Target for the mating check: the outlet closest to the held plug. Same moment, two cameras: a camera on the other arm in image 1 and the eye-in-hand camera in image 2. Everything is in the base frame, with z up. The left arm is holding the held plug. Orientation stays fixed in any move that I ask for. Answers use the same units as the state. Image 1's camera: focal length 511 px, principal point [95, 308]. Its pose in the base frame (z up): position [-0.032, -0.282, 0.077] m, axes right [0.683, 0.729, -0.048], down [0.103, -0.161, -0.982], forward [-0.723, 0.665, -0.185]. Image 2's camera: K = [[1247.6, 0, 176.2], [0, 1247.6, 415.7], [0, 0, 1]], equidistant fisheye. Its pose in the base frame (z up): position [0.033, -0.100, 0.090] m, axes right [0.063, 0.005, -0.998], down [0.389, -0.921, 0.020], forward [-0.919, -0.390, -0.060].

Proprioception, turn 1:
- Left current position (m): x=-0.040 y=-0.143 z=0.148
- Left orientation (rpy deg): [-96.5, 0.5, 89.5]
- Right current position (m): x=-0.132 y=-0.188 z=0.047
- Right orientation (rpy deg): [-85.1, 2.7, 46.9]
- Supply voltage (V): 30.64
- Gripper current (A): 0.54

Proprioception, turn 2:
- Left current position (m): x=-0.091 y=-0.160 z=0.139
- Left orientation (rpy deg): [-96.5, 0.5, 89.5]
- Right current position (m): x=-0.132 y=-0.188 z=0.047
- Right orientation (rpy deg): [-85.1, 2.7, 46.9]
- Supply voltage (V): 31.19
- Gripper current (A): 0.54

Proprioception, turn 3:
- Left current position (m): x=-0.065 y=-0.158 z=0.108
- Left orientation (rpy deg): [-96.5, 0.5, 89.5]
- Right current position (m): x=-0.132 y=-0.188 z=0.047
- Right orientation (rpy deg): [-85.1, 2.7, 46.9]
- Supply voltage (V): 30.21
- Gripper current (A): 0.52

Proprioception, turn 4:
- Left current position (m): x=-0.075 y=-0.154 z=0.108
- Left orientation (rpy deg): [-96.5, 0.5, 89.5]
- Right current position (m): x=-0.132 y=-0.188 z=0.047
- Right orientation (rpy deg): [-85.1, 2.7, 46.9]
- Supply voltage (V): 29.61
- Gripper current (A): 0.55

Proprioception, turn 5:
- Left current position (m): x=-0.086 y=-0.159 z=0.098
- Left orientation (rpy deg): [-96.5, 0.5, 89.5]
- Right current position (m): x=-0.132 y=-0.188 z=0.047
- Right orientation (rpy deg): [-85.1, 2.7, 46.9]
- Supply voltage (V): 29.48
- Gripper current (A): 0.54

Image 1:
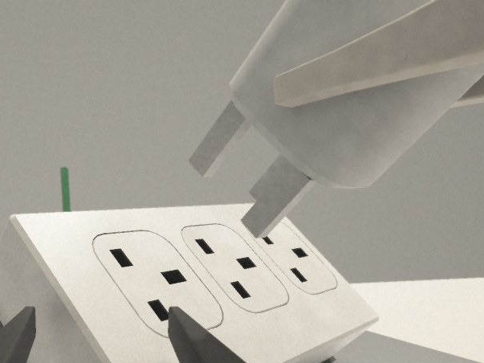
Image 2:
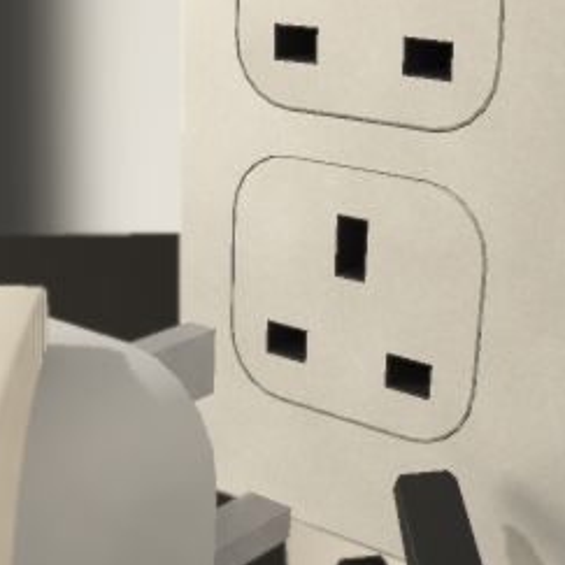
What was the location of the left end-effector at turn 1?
x=-0.040 y=-0.143 z=0.148
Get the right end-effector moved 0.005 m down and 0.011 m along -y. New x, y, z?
x=-0.132 y=-0.199 z=0.042
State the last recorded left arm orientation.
[-96.5, 0.5, 89.5]
